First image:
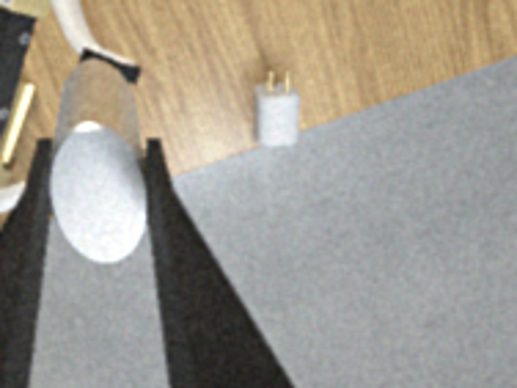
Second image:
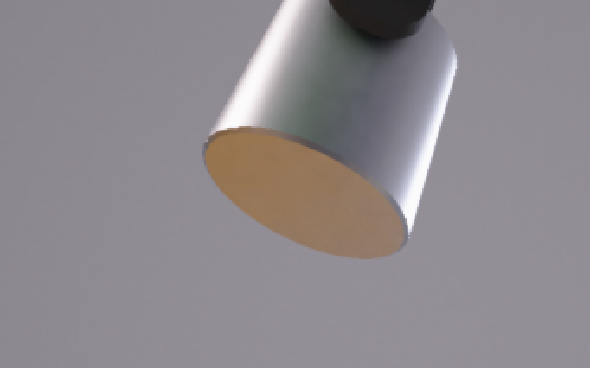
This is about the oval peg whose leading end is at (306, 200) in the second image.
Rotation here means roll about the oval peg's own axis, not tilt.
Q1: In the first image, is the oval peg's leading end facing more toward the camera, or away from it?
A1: Away
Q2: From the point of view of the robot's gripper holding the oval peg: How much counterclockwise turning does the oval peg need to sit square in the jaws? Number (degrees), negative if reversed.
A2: -9
